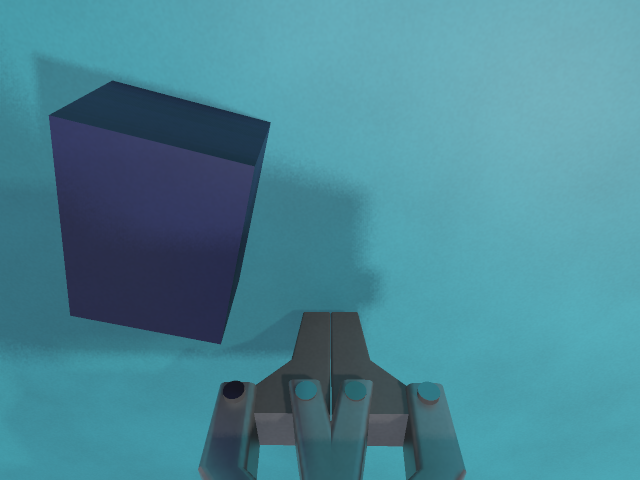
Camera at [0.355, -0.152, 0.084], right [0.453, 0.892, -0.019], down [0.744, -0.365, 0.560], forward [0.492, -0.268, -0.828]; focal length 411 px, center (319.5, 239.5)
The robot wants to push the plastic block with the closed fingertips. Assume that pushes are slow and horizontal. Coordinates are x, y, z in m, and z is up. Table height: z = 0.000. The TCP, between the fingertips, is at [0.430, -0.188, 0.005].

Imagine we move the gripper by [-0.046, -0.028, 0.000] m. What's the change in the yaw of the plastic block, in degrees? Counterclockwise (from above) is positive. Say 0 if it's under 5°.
-62
